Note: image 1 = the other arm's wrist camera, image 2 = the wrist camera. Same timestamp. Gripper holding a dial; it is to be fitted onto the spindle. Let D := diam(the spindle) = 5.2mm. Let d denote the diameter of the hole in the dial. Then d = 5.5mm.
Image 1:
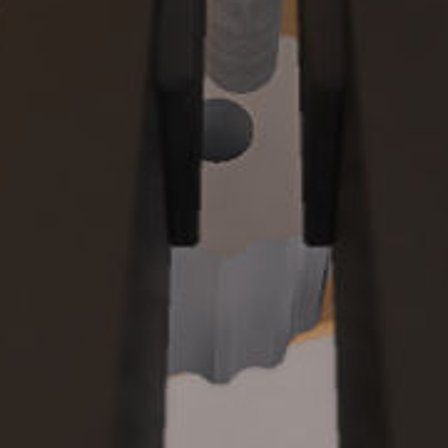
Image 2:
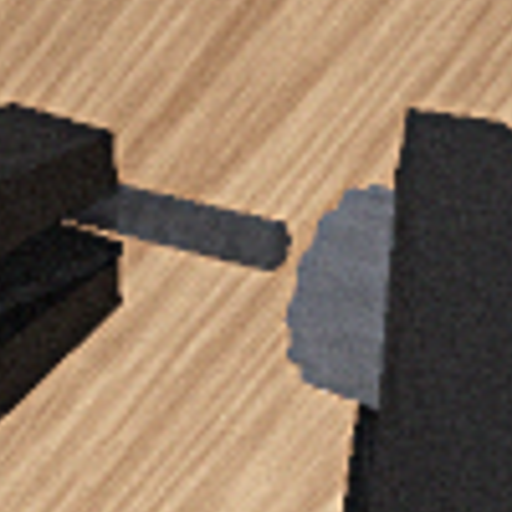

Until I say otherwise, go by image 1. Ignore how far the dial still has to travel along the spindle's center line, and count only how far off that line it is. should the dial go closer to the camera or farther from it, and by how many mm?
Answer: farther from the camera, 2 mm

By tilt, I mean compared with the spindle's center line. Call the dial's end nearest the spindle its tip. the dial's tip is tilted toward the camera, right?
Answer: no
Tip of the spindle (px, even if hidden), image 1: (239, 63)
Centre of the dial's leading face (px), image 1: (216, 129)
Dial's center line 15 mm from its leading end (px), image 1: (212, 229)
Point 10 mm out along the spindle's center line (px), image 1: (236, 123)
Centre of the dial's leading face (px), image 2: (344, 285)
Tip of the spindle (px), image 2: (282, 248)
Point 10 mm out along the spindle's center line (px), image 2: (377, 270)
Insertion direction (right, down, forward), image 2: [-0.91, -0.14, 0.38]
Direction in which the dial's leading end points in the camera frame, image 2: [-0.85, -0.18, 0.50]
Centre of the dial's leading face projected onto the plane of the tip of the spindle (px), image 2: (273, 268)
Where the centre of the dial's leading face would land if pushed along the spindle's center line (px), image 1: (218, 85)

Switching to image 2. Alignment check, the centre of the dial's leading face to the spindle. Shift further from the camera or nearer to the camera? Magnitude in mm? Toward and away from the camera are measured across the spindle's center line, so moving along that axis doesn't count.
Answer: 1 mm further

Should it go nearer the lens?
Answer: No
